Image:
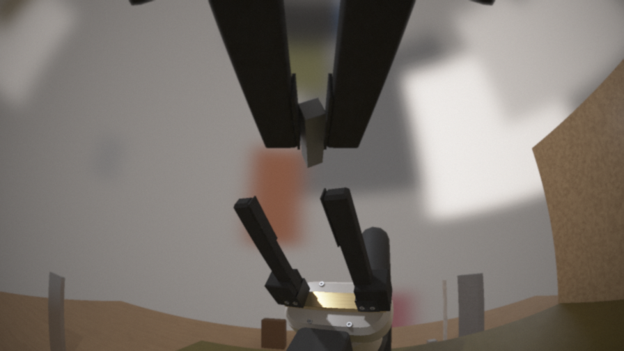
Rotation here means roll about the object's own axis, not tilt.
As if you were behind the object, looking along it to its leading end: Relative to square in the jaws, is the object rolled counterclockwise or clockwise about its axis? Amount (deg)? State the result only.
22° counterclockwise
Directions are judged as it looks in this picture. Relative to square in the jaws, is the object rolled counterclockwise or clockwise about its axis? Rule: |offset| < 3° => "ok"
counterclockwise
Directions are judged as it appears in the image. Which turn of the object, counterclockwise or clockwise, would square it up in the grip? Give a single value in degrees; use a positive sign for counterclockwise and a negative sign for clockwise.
-22
